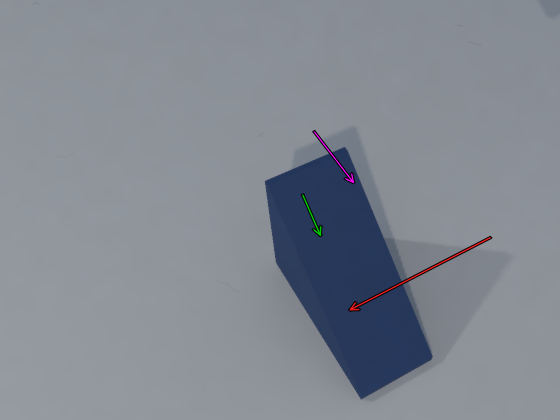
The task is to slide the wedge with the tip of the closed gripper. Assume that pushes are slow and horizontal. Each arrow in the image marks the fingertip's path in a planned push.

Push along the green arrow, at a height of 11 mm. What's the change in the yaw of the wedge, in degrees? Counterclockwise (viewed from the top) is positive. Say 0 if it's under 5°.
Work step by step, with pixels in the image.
The push goes from (302, 194) to (320, 235).
In the image, it goes mostly down.
The center of mass is at (338, 266). Projected to the push's height, it's at (337, 274).
The push's line passes through the center of mass.
Pushing down, through the center of mass, slides it with almost no turn.
Answer: 0
